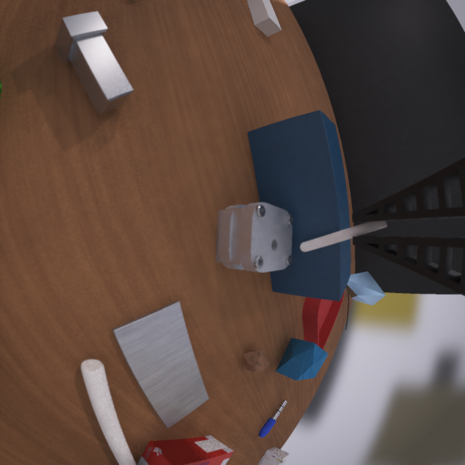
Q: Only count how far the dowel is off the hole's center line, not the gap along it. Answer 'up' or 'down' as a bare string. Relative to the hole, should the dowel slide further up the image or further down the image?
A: up
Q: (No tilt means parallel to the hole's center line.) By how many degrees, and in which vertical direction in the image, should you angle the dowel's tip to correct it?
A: 16° up
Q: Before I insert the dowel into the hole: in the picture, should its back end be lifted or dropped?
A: Dropped
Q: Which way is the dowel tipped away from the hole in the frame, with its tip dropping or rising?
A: dropping
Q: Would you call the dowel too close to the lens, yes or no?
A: No
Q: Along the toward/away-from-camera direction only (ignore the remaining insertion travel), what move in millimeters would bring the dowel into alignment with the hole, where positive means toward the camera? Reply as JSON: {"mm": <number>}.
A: {"mm": 24.6}
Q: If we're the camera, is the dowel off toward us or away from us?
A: away from us
